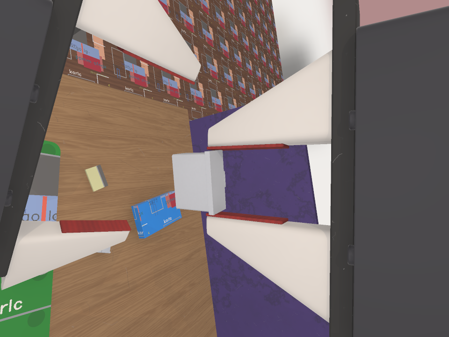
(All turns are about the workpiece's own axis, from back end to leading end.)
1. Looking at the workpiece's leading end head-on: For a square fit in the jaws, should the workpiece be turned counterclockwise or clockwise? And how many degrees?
8° counterclockwise
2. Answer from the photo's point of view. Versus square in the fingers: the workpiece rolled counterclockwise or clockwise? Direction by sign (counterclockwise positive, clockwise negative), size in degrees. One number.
8
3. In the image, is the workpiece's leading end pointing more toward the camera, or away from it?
away
